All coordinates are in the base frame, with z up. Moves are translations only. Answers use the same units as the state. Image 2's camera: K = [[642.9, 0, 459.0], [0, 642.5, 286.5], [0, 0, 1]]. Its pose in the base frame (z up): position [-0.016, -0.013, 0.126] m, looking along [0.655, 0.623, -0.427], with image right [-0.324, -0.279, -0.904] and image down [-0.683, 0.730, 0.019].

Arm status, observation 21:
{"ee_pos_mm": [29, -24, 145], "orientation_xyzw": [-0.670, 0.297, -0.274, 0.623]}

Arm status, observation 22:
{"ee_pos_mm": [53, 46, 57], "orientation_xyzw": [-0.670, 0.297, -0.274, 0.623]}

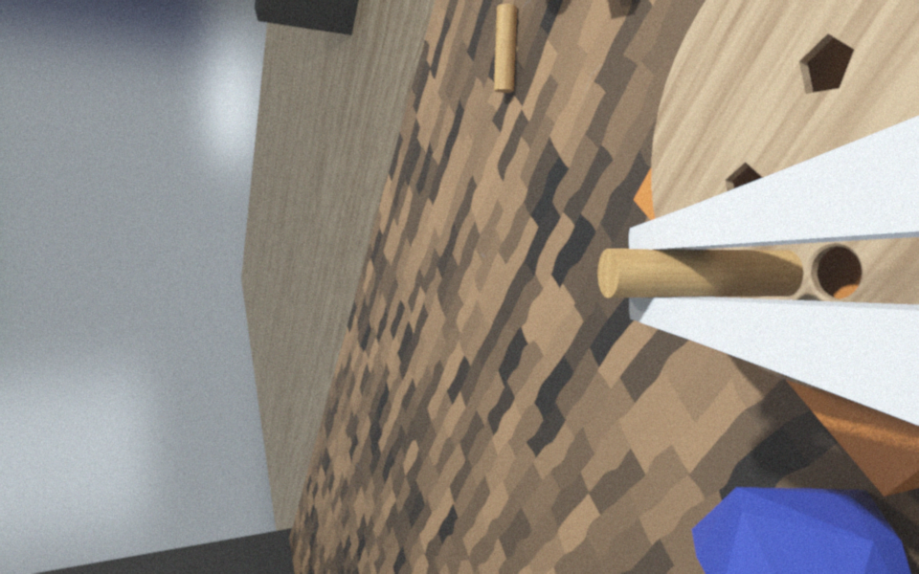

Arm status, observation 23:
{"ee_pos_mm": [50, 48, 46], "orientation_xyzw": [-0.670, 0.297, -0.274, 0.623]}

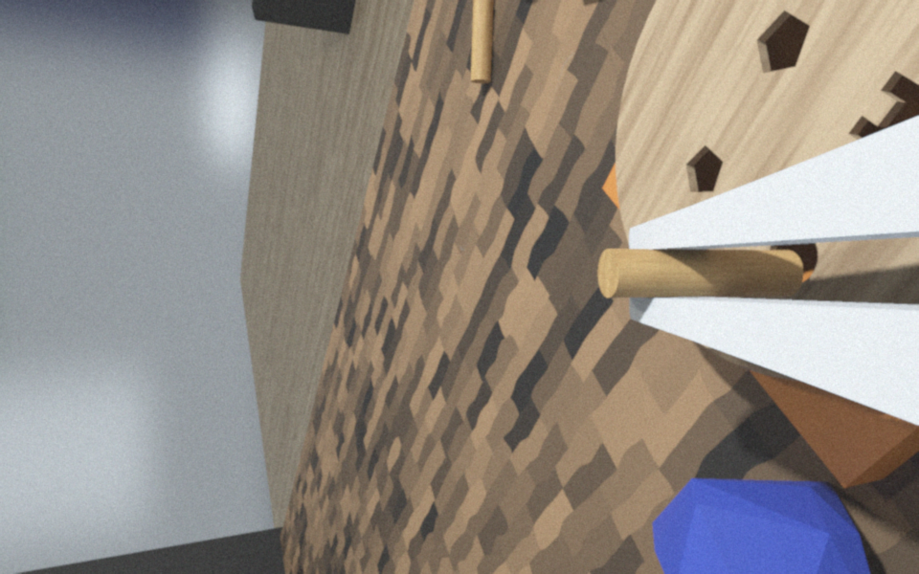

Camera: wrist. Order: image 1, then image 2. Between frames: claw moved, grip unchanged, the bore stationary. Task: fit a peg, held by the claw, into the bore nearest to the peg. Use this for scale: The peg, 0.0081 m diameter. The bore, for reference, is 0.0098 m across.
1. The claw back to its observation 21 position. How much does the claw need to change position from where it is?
[-21, -72, 99]
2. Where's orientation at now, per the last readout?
[-0.670, 0.297, -0.274, 0.623]
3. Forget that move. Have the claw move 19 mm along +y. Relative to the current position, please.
[0, 19, 0]
